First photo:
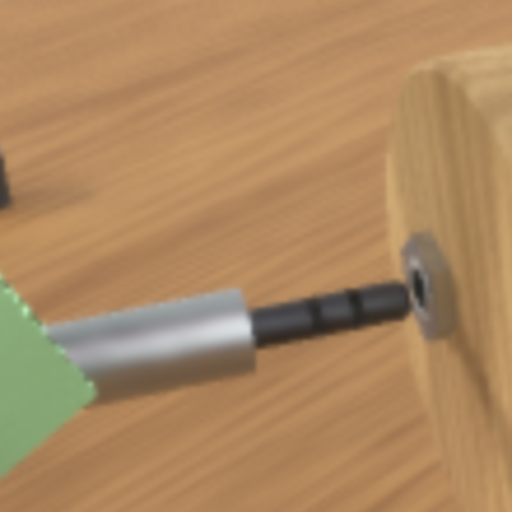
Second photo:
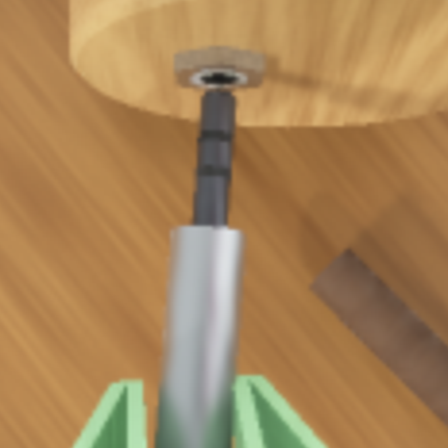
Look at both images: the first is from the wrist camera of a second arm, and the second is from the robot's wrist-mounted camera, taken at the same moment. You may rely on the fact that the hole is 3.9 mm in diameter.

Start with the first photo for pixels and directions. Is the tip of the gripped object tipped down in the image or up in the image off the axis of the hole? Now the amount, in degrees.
down, 1.1 degrees
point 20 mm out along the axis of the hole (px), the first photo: (191, 340)
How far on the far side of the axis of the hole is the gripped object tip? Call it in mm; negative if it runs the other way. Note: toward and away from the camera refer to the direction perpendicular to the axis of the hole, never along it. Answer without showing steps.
0.1
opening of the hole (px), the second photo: (219, 78)
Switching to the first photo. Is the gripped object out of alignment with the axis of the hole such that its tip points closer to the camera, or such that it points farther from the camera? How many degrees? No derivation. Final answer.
closer, 3.9 degrees
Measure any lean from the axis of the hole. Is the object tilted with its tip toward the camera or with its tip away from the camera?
It's tilted 3.9° with its tip toward the camera.
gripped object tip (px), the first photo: (407, 298)
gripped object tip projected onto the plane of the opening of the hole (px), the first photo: (420, 295)
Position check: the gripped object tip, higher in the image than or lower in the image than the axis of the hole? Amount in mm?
lower, 0.5 mm
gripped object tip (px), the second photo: (219, 92)
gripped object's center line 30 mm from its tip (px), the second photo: (196, 397)
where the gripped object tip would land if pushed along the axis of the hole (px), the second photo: (219, 80)
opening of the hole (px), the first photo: (419, 289)
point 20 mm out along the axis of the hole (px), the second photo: (218, 281)
